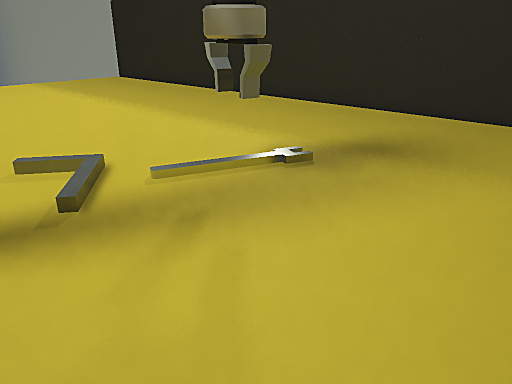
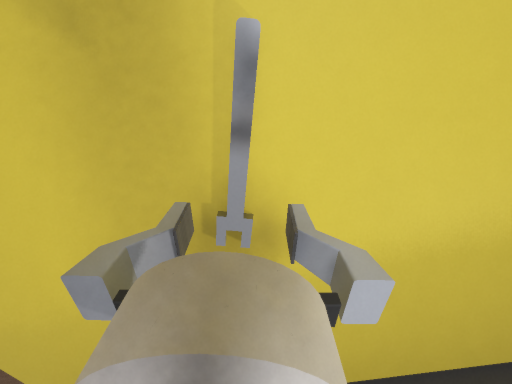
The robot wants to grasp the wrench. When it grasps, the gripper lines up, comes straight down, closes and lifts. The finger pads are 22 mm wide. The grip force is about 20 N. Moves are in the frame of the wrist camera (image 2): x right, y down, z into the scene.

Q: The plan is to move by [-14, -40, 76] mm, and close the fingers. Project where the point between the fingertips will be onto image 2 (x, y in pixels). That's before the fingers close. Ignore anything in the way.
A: [231, 167]

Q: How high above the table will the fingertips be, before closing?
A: 5 mm

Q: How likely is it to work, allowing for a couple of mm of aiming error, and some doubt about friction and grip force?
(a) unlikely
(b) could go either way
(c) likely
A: c

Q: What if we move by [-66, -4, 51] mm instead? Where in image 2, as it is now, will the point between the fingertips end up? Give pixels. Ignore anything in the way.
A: [167, 206]

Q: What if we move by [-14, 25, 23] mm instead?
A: [223, 247]

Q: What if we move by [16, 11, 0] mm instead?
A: [265, 234]

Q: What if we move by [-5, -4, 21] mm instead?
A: [235, 208]
